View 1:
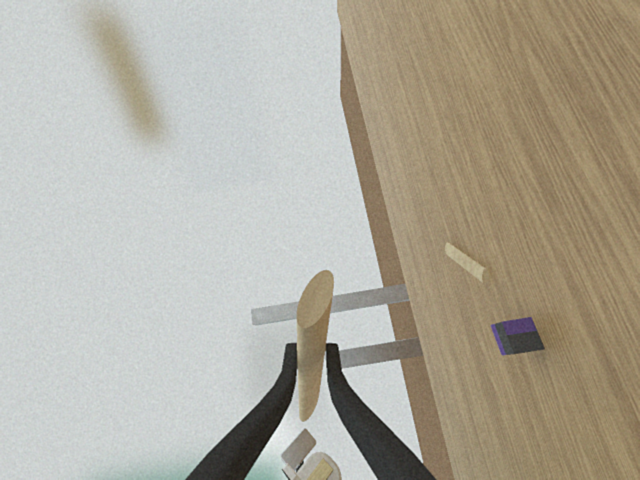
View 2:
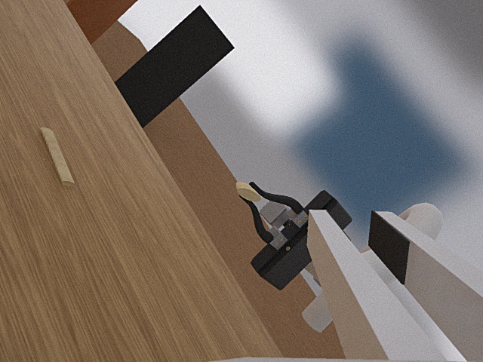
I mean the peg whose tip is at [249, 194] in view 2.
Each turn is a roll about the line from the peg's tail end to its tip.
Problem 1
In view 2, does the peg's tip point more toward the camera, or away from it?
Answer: toward

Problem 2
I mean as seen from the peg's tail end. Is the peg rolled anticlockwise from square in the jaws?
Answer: no
